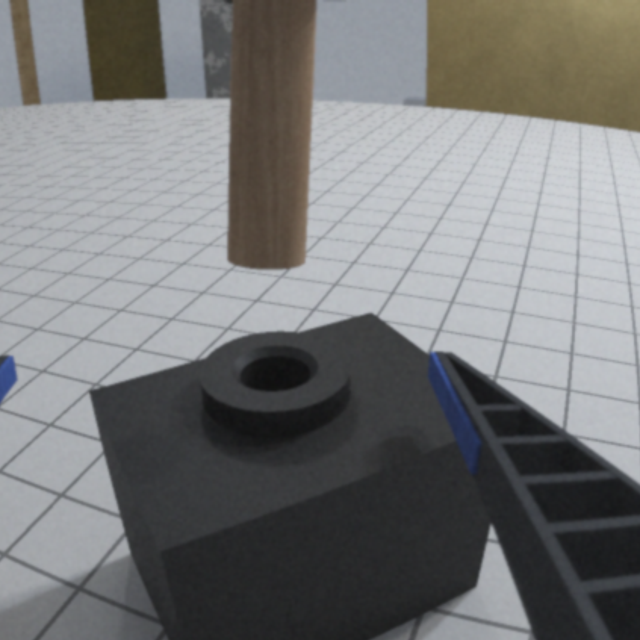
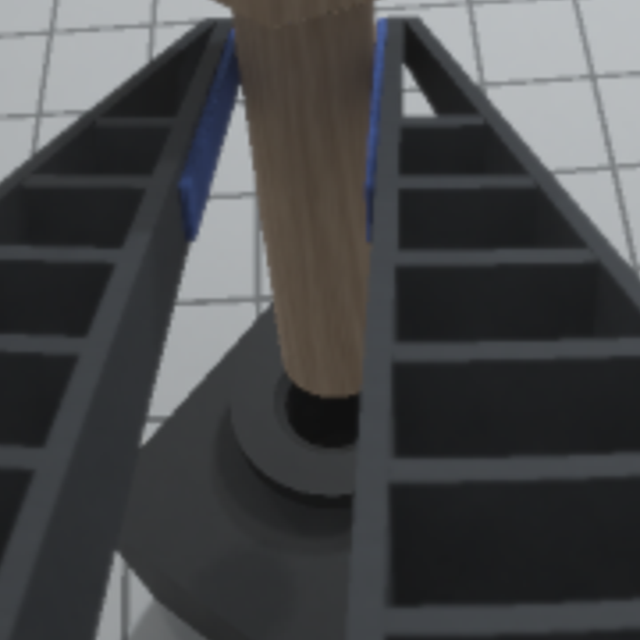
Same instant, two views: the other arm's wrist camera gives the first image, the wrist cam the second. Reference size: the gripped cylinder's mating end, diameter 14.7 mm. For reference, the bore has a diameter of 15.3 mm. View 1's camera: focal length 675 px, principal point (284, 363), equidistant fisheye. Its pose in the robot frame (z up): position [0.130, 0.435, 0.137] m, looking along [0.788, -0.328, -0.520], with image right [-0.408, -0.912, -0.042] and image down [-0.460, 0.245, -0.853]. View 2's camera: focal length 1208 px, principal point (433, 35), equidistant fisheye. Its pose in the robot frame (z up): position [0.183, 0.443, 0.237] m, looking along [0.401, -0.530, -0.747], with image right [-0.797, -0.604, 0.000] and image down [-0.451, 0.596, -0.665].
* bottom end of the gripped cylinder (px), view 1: (266, 259)
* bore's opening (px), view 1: (274, 367)
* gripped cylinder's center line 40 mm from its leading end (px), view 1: (273, 43)
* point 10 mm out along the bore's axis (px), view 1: (272, 326)
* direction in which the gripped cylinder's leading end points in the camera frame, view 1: [-0.04, 0.92, 0.39]
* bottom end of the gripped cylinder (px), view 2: (335, 352)
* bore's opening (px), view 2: (332, 399)
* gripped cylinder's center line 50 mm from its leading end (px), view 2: (309, 75)
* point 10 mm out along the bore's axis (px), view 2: (327, 372)
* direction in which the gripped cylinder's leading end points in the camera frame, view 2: [0.00, 0.78, 0.63]
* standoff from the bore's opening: 27.2 mm
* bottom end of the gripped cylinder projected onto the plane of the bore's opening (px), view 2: (347, 429)
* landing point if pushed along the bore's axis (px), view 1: (273, 382)

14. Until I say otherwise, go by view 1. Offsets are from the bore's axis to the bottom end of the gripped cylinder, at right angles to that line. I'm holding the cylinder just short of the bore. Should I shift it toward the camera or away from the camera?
I should shift it away from the camera.

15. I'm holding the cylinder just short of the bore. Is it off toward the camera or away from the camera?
It's off toward the camera.

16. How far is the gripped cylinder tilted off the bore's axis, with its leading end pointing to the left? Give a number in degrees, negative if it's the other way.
5

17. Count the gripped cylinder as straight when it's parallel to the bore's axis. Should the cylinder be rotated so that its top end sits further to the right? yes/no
no

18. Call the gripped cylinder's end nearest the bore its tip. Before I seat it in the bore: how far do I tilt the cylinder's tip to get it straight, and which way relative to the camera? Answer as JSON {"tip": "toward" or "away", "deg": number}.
{"tip": "away", "deg": 8}

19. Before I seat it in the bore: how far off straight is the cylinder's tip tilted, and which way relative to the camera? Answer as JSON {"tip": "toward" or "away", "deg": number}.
{"tip": "toward", "deg": 8}
